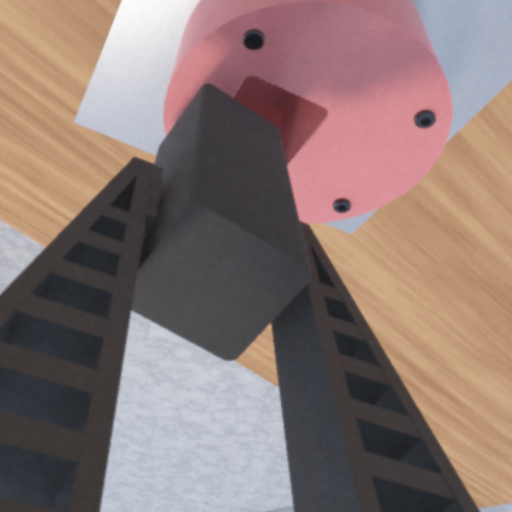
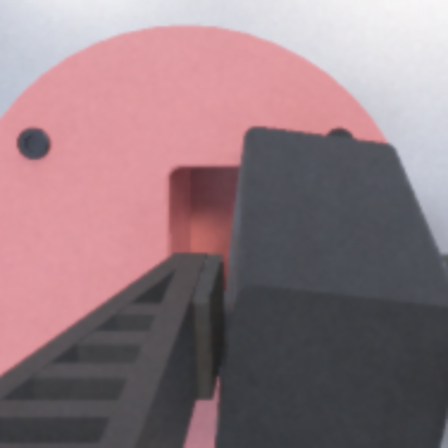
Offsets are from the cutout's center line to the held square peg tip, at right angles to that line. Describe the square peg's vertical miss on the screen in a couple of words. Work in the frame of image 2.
Too far up
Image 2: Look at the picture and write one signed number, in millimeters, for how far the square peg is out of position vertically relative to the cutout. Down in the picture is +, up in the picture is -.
-6.8 mm
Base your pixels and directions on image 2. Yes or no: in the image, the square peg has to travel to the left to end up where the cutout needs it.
Yes
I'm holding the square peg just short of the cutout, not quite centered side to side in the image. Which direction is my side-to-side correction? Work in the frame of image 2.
Leftward.
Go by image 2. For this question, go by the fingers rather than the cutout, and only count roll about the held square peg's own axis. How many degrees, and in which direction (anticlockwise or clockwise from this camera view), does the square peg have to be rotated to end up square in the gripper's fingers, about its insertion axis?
9°, anticlockwise
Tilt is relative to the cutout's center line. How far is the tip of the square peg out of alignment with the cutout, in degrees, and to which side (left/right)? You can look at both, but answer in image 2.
3 degrees, left
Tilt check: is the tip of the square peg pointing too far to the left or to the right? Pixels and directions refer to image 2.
left
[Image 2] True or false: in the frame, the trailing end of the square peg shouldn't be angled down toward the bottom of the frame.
True
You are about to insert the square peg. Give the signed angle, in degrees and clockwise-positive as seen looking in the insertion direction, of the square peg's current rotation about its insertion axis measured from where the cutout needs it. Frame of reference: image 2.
+8°
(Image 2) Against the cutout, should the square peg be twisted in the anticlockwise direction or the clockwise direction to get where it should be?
anticlockwise
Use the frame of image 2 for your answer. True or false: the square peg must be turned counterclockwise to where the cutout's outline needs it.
True
